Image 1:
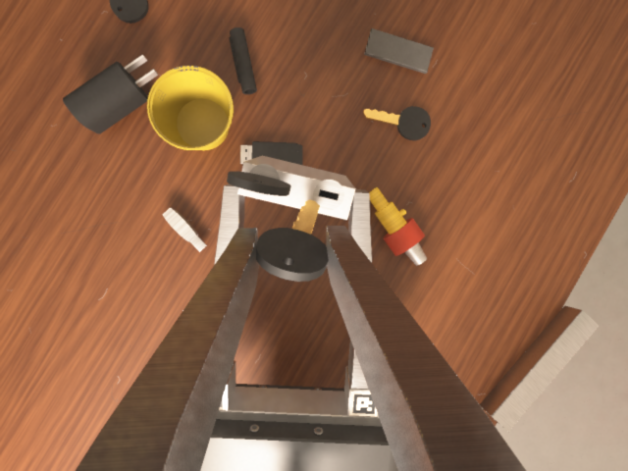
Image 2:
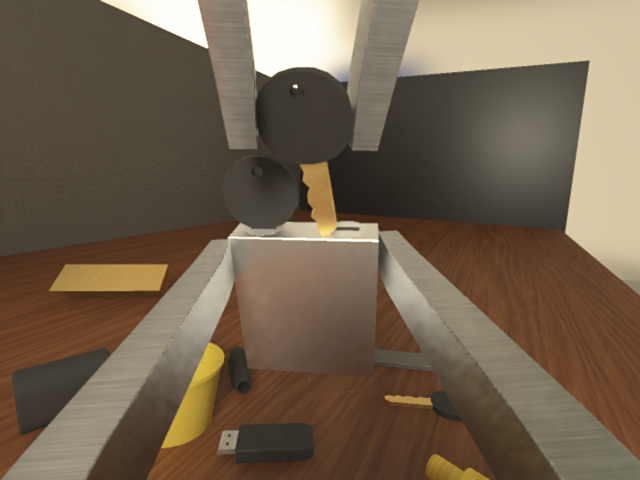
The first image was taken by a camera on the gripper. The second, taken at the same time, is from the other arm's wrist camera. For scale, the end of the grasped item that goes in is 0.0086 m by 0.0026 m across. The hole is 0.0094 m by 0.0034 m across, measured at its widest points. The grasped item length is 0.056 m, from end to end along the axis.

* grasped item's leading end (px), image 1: x=311, y=202
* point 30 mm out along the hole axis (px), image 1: x=331, y=206
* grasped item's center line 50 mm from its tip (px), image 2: x=298, y=93
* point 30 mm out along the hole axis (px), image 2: x=346, y=146
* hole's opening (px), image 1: x=328, y=195
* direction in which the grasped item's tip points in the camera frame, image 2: [0.15, 0.73, 0.66]
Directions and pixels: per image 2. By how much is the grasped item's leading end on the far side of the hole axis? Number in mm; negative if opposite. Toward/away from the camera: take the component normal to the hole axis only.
-4.6
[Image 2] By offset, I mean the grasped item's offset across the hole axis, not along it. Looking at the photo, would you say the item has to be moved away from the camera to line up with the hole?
Yes
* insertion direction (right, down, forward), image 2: [0.03, 0.91, 0.42]
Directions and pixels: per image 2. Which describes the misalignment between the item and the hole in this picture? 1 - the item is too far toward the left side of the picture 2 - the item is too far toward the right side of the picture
1
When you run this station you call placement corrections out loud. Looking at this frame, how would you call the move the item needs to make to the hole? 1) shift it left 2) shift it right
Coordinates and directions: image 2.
2
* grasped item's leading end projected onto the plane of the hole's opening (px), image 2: x=325, y=234
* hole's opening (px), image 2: x=346, y=228
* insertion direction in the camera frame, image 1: [0.01, -0.26, 0.97]
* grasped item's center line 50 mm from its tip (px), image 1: x=288, y=263
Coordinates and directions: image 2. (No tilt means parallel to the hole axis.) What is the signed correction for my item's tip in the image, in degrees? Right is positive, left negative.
-6°
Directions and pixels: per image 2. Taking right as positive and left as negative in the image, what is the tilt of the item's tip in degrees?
6°
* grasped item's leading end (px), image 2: x=325, y=232
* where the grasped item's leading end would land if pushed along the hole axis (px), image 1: x=311, y=202
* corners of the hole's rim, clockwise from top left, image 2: x=334, y=226, x=359, y=227, x=359, y=230, x=333, y=230
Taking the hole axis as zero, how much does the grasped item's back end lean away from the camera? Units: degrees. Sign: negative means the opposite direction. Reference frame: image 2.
-17
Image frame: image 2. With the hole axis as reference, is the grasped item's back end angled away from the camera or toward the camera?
toward
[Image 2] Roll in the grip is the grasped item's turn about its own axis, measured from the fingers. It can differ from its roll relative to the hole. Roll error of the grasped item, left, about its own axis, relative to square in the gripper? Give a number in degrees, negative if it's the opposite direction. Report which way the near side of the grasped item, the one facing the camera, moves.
+13
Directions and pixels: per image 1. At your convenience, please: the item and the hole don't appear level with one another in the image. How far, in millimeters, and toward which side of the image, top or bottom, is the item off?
Toward the bottom, 3.5 mm
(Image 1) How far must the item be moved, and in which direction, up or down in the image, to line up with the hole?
3.5 mm up
